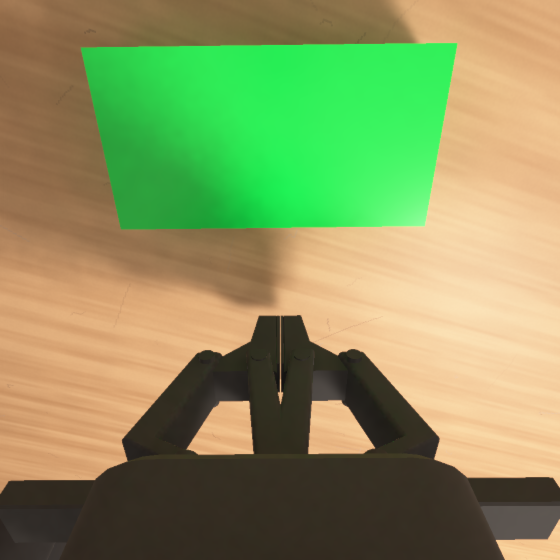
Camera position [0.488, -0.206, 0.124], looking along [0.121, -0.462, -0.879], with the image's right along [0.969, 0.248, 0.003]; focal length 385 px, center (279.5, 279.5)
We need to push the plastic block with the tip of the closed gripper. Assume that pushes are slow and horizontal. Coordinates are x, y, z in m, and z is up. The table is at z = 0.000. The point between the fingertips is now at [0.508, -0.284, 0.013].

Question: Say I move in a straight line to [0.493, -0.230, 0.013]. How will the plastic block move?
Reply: It slides along with almost no turn.
